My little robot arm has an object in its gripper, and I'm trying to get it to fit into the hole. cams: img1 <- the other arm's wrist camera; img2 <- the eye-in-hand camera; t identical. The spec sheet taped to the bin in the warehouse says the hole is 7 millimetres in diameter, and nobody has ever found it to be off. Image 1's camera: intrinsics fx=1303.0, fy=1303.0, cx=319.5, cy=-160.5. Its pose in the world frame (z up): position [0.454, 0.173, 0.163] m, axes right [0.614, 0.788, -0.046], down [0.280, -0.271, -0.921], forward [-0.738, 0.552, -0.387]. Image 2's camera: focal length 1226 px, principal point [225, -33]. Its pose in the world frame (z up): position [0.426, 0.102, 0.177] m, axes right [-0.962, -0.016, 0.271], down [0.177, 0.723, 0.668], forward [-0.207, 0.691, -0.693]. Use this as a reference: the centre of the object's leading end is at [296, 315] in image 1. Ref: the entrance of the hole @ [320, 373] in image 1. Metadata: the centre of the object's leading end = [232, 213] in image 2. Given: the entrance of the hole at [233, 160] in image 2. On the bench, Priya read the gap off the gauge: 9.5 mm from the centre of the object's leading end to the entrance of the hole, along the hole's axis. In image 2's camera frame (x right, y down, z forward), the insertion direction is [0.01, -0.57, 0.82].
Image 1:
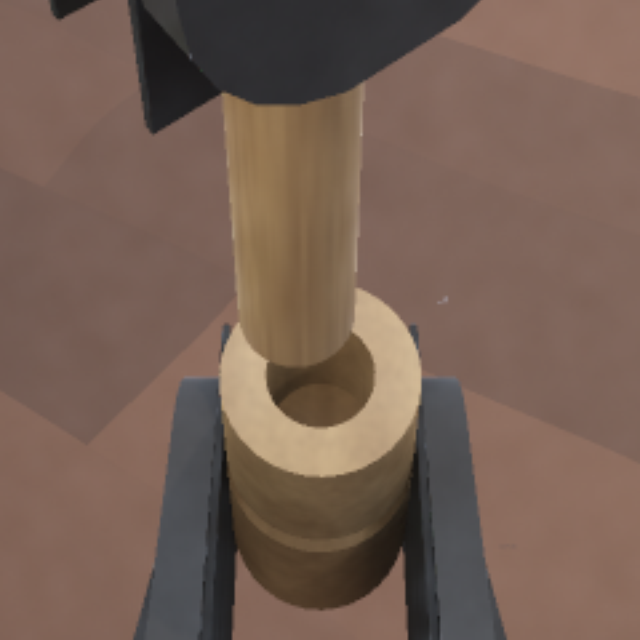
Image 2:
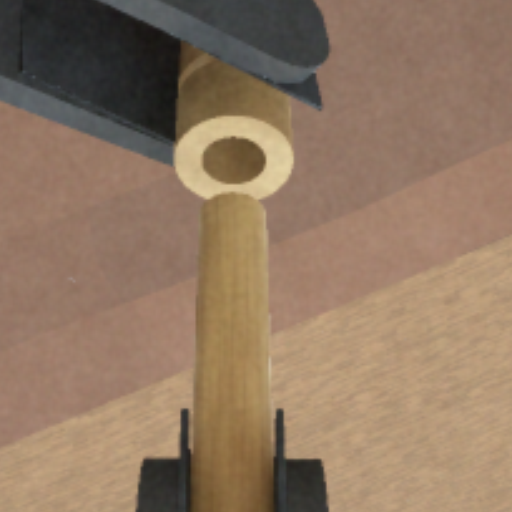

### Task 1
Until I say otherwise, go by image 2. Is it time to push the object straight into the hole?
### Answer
No. Move the object 1.9 mm away from the camera. Then push it straight in.

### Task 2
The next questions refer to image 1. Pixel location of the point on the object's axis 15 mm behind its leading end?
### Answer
[294, 163]

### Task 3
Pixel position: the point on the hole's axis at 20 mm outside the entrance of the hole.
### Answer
[321, 193]

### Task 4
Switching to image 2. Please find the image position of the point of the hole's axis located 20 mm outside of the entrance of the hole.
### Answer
[233, 308]

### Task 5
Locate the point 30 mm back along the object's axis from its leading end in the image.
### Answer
[232, 485]

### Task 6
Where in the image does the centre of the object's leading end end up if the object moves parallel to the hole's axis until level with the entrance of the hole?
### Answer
[232, 147]

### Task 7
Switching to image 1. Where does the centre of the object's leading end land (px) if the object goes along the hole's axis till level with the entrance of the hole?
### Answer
[298, 392]
